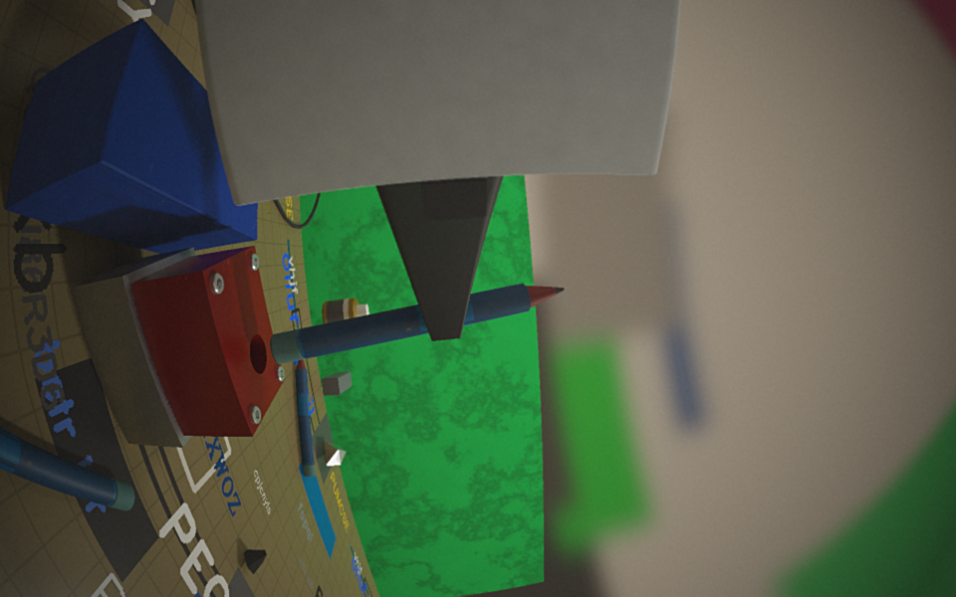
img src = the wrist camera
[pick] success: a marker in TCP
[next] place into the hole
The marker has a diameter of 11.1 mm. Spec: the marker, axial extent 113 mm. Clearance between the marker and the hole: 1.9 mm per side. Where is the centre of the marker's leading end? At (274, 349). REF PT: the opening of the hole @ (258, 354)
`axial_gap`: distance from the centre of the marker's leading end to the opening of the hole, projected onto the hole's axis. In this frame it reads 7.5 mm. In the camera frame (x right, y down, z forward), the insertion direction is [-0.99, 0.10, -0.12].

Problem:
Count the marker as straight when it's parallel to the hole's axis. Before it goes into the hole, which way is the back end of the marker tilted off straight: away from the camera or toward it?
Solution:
The back end is tilted 5° away from the camera.
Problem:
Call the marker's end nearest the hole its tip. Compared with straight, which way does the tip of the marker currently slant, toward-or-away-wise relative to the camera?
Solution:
Toward the camera
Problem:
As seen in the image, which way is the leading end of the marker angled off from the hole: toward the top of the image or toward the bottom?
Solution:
bottom
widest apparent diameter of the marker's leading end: 25 px
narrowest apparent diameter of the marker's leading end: 8 px
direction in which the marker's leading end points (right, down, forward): [-0.96, 0.20, -0.22]
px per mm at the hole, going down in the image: 2.7
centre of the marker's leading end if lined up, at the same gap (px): (275, 352)
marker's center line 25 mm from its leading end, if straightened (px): (338, 344)
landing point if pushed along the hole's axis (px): (256, 350)
